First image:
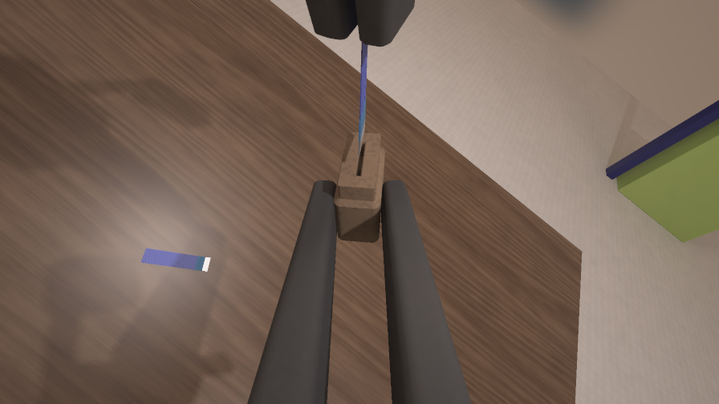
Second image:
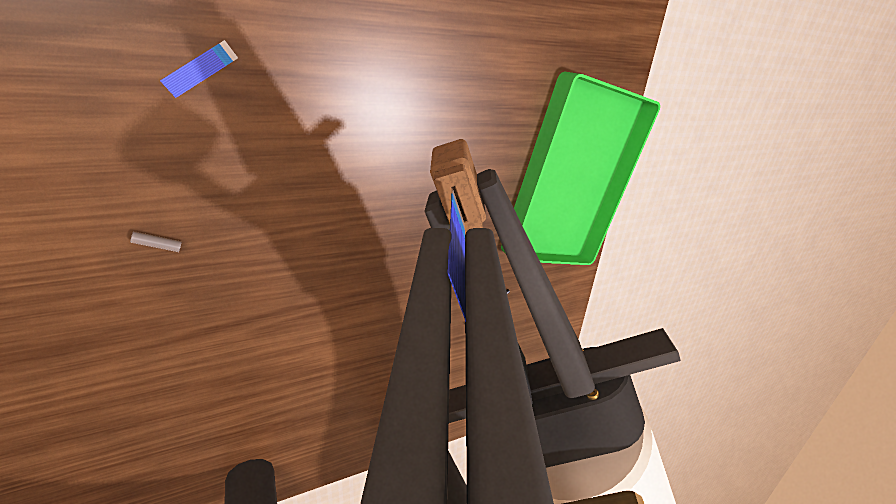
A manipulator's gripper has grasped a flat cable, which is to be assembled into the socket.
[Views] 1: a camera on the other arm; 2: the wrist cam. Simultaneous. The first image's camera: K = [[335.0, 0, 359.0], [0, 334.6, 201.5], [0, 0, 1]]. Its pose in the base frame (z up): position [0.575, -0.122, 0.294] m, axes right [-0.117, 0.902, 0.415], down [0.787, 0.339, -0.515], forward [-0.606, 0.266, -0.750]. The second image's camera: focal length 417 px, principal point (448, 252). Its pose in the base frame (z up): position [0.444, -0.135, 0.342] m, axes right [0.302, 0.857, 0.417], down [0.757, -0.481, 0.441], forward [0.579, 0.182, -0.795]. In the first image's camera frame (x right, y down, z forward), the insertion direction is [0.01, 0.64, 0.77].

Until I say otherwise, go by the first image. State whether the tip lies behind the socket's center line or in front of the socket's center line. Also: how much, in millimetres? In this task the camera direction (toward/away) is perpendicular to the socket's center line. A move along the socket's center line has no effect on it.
1.6 mm behind
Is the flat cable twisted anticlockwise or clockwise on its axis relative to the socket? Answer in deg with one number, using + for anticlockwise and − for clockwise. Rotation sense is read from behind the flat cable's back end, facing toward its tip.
-0.5
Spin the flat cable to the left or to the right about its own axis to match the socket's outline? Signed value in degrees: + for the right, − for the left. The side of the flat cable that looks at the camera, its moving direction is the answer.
0.5
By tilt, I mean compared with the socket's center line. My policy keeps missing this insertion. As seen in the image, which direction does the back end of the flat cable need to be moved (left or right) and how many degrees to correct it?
Left, 2.3 degrees
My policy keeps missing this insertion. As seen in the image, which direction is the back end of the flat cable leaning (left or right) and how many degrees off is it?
Right, 2.3 degrees
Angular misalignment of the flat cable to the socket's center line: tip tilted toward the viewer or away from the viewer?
Toward
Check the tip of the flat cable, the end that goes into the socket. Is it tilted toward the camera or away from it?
Toward the camera
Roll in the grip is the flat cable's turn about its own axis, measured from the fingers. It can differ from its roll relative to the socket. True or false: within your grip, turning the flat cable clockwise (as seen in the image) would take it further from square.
False
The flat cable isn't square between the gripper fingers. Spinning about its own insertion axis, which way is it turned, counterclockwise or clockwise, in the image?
counterclockwise
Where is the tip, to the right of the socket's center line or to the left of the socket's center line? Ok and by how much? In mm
0.3 mm right
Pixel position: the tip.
(361, 141)
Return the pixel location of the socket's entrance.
(360, 158)
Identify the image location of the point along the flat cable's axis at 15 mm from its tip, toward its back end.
(363, 86)
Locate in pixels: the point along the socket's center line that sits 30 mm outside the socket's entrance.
(358, 48)
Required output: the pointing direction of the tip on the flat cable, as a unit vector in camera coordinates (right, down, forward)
[-0.02, 0.73, 0.68]
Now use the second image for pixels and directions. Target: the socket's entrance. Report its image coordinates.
(459, 204)
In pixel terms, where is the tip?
(458, 207)
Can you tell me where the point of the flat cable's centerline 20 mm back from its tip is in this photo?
(458, 235)
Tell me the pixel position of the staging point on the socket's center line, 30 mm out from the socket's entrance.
(460, 261)
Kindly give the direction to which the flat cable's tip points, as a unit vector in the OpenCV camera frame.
[0.02, -0.47, 0.88]
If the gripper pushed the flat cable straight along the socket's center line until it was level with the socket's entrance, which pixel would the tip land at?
(458, 200)
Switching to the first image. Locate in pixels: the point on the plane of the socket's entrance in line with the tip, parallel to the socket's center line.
(361, 153)
